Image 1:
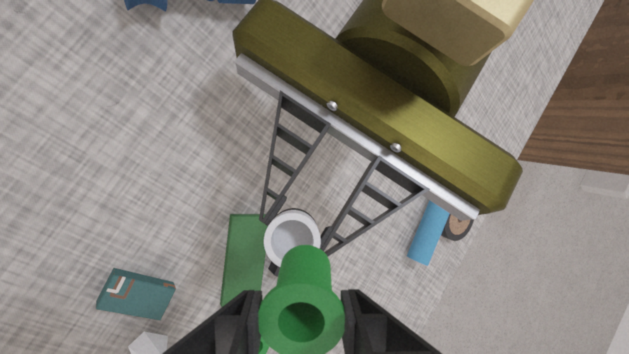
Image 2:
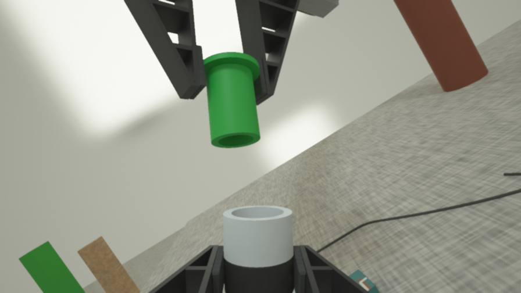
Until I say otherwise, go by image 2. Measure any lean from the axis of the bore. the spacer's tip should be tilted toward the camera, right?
no
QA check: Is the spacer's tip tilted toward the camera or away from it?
The tip is tilted 15° toward the camera.
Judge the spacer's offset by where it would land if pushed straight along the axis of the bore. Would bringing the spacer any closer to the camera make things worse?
No
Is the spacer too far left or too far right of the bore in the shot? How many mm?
Left, 6.5 mm
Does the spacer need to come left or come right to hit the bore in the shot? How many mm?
Right, 6.5 mm
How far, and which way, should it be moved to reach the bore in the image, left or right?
6.5 mm right
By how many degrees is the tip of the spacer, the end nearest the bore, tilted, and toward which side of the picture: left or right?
5° to the right
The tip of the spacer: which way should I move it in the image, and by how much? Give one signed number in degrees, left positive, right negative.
5°
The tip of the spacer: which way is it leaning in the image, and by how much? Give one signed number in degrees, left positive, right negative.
-5°
